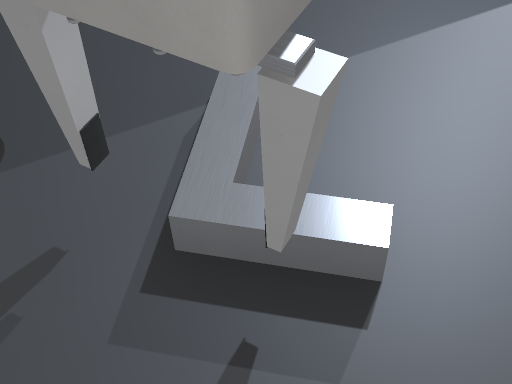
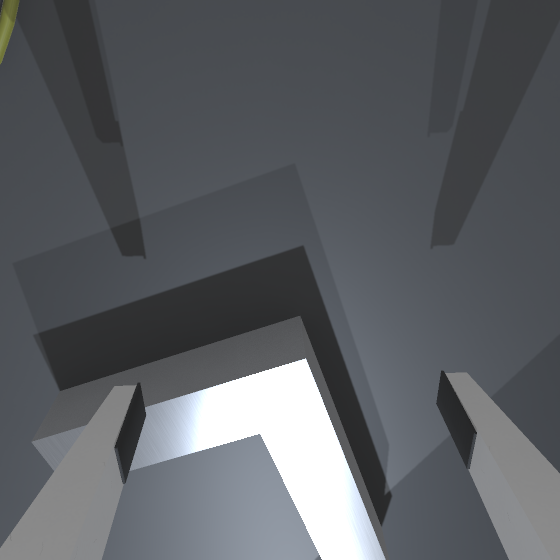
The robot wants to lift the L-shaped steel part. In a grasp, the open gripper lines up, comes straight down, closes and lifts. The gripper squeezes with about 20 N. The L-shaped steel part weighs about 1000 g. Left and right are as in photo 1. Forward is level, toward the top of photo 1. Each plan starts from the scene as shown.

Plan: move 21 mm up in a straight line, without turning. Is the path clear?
Yes.

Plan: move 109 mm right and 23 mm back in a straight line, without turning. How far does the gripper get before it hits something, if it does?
All the way

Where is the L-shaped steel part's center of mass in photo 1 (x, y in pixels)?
[254, 172]
